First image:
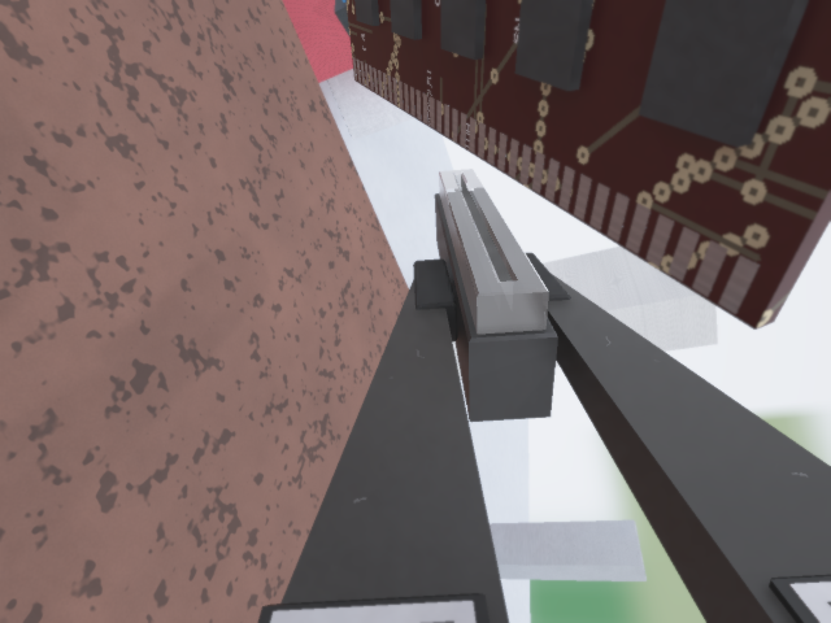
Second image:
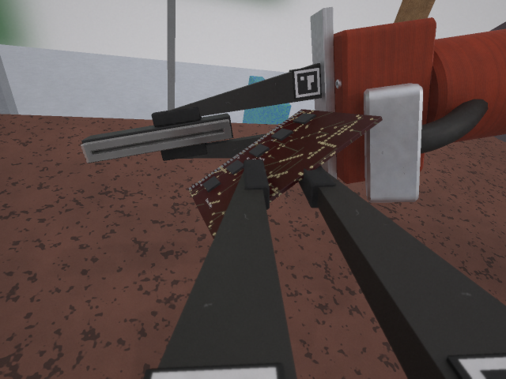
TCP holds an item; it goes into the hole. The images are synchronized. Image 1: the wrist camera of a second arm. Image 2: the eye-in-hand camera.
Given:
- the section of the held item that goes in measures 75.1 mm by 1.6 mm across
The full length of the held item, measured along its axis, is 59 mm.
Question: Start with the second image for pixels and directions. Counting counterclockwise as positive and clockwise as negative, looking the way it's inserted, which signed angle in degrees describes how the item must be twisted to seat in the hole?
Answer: -22.5°
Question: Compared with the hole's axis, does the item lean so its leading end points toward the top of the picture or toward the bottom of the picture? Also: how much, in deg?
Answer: Down, 2.6°
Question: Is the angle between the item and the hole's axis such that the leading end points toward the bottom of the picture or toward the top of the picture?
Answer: Down
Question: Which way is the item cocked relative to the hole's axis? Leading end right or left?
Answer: Left
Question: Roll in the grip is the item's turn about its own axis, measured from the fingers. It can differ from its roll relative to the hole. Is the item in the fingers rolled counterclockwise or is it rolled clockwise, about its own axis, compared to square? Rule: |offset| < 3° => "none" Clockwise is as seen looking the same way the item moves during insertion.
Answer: Counterclockwise
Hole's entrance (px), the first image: (474, 209)
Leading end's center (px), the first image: (462, 144)
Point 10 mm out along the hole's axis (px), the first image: (474, 164)
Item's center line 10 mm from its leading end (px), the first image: (464, 49)
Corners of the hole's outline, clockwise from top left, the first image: (454, 174), (461, 173), (511, 275), (499, 276)
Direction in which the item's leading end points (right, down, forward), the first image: [0.05, 0.78, 0.62]
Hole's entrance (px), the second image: (159, 141)
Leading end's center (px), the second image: (246, 149)
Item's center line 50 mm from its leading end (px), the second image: (290, 171)
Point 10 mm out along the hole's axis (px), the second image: (157, 145)
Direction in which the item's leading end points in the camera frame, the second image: [-0.33, -0.29, 0.90]
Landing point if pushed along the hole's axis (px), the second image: (240, 140)
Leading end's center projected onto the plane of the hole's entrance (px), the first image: (465, 310)
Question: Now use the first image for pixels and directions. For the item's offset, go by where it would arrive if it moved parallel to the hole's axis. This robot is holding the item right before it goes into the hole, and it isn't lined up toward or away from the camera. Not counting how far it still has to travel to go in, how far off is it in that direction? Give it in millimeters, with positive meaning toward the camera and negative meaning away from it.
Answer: +47 mm
